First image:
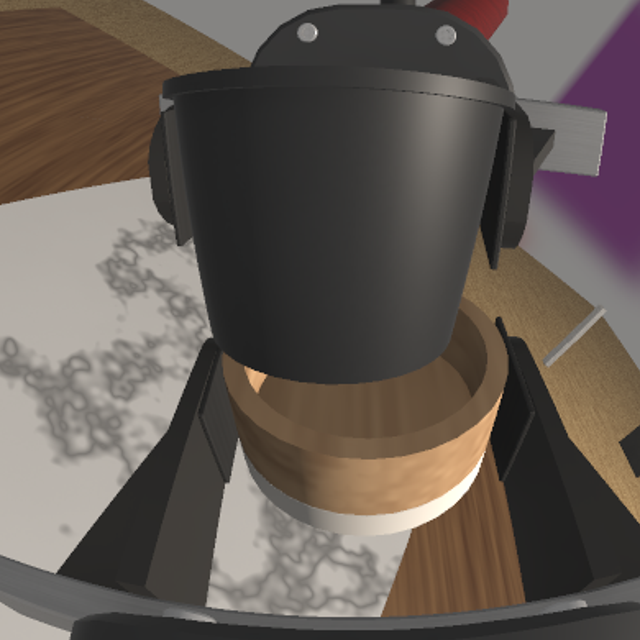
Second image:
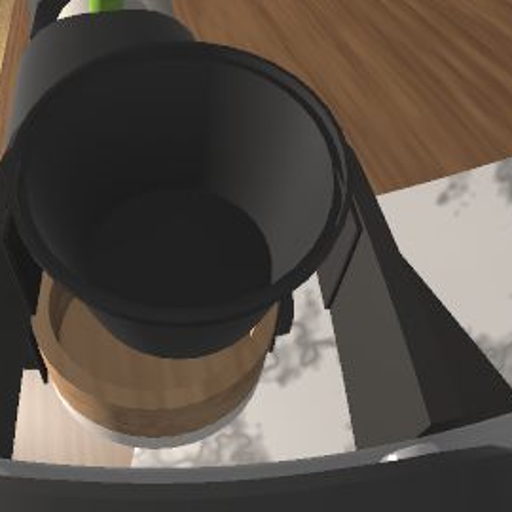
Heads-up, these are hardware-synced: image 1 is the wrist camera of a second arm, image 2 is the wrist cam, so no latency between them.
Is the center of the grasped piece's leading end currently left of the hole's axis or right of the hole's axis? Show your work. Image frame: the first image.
Leading end at [331, 320], hole at [365, 343]
Gap along the axis ≈ 6.7 mm
Pushed straight in, it lands at [332, 351]
Its miss has a component of 33.4 px left
Scale that way ≈ 5.71 px/mm
Offset = 33.4 / 5.71 = 5.8 mm
Answer: Left
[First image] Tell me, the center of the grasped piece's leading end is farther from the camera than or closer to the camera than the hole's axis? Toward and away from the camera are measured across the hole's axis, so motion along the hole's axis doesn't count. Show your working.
The first image: leading end at [331, 320], hole at [365, 343]
The second image: leading end at [179, 266], hole at [153, 297]
Let g be the gap along the axis, d the offset away from the first image's camera, and s the offset to the right in the first image
s ≈ -5.8 mm
In the first image it looks 3.6 mm out along the axis: 0.77 g + 0.63 d + 0.03 s = 3.6
In the second image it looks 6.1 mm out along the axis: 0.57 g - 0.82 d - 0.1 s = 6.1
Solving: g = 6.6 mm, d = -2.1 mm
Answer: Closer
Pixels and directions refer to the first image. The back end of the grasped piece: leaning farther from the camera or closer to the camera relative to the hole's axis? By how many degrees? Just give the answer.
Farther, 12°
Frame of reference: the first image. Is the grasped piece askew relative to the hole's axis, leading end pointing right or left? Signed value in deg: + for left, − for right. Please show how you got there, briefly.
Leading end at [331, 320]
30 mm back along its center line: [337, 134]
If it were straight, that would be at [326, 140]
The difference has a component of 9.2 px right
At about 7.04 px/mm, that's 9.2 / 7.04 = 1.3 mm
Its back end leans asin(1.3 / 30) = 2° that way, so its leading end points left
Answer: 2
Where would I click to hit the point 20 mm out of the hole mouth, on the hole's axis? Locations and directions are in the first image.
[367, 242]
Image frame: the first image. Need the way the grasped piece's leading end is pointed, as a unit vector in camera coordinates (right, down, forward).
[-0.04, 0.95, 0.31]
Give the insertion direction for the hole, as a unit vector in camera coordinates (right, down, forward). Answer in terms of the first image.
[0.00, 0.86, 0.50]
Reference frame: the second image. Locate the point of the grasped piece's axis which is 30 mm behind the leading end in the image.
[180, 183]
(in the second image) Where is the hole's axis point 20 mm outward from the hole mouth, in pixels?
[150, 235]
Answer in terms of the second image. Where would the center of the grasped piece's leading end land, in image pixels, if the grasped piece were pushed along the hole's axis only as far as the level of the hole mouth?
[179, 285]
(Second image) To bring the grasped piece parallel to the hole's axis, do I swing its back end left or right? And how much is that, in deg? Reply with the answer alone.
Right, 1°
